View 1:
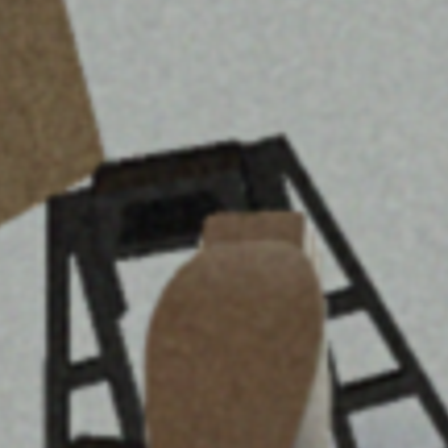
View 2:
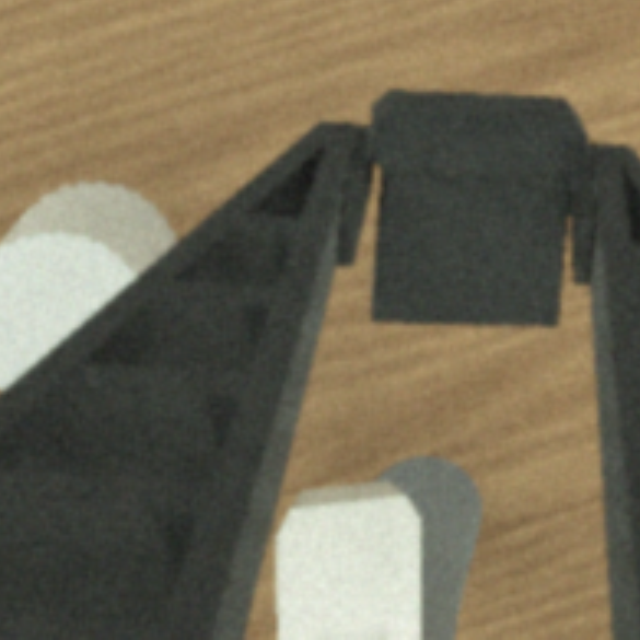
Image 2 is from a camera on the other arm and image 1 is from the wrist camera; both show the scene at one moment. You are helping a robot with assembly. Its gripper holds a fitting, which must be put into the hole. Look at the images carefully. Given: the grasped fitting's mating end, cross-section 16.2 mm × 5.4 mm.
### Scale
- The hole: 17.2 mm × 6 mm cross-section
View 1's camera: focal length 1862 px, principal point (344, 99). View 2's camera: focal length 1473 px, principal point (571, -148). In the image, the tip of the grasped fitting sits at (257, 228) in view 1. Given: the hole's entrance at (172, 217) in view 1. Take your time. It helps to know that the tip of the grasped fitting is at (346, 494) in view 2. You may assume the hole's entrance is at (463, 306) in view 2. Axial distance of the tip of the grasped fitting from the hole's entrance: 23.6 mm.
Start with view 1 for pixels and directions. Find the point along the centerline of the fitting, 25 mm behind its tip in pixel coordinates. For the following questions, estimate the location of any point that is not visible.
(250, 291)
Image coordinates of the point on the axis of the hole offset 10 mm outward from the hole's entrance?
(171, 230)
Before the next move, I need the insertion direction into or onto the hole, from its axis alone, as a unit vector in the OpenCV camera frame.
[-0.07, -0.12, 0.99]
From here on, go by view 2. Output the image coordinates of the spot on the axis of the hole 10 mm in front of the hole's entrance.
(457, 388)
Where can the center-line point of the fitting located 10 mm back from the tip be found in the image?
(347, 579)
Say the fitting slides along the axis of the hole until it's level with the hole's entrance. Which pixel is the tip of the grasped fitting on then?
(360, 300)
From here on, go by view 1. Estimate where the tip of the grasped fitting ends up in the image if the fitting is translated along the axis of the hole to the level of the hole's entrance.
(253, 197)
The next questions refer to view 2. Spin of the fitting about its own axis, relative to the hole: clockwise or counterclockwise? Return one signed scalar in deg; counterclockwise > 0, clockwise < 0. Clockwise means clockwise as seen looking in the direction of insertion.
-7
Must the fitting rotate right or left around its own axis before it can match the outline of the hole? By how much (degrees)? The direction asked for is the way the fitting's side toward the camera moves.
7 degrees left
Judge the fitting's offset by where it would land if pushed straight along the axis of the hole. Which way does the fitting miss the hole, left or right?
left
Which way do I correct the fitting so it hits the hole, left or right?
right
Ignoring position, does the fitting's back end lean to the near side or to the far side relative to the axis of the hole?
Near side
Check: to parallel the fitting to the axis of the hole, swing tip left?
No
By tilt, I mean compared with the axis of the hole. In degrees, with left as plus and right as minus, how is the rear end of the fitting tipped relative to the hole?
-5°
